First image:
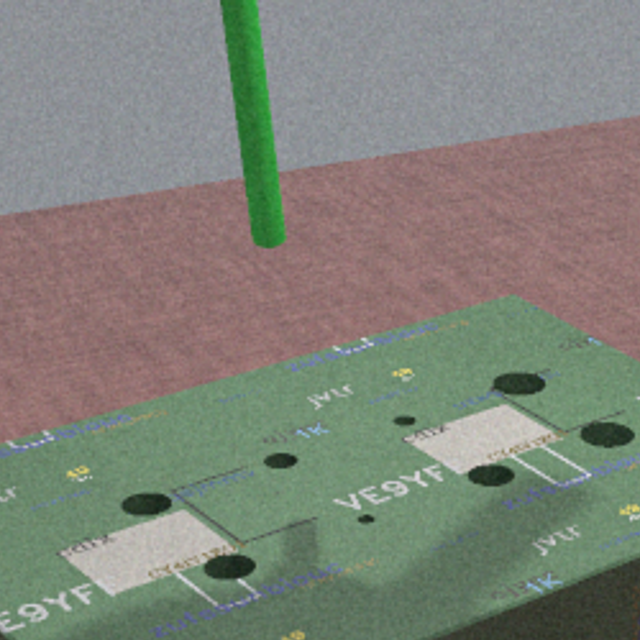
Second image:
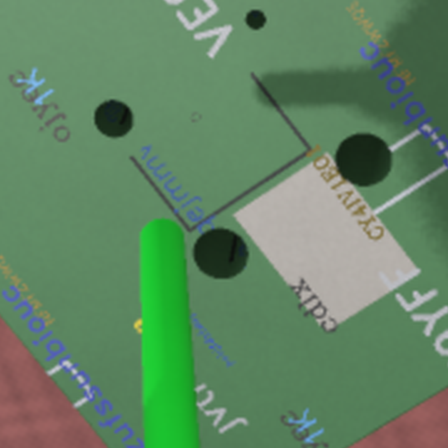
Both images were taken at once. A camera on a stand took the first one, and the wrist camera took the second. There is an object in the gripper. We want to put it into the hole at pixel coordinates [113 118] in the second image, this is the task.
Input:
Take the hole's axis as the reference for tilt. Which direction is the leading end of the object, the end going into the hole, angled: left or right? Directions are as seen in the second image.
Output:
left
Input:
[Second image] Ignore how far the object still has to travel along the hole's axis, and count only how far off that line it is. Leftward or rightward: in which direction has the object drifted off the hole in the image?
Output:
Rightward
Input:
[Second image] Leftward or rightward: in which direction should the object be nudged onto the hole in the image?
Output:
Leftward
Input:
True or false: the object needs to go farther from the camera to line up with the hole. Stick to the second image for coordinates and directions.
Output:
True
